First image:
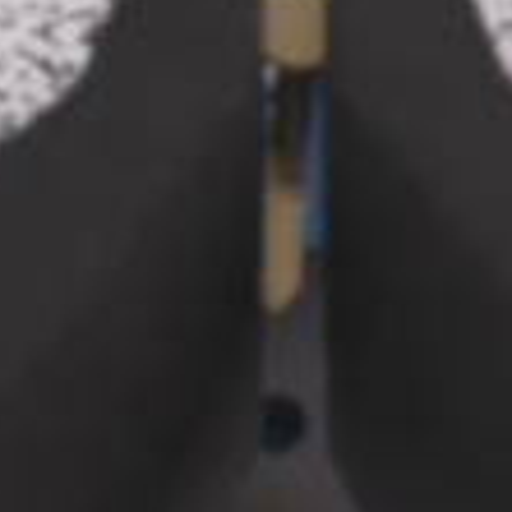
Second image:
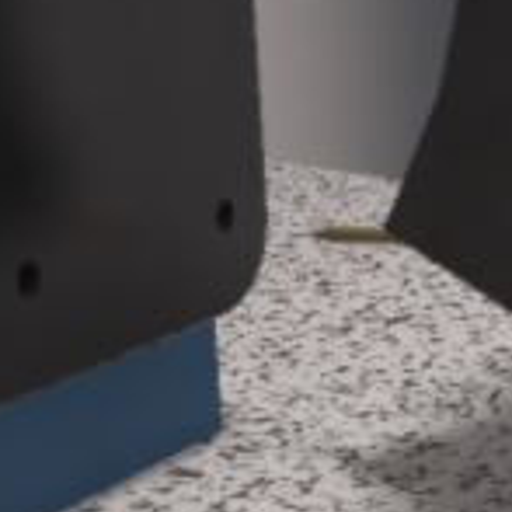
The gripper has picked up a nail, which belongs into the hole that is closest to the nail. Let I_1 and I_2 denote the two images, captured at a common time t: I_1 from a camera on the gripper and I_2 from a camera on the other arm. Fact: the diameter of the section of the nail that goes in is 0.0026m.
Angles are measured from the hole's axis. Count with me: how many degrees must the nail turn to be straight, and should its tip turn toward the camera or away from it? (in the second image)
2.7 degrees, toward the camera.

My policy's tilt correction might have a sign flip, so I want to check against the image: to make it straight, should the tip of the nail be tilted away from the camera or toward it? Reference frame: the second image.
The tip should be tilted toward the camera.

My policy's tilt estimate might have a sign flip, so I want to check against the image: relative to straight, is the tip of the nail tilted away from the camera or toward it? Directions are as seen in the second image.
The tip is tilted away from the camera.

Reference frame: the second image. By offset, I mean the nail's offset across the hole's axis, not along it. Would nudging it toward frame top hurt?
No
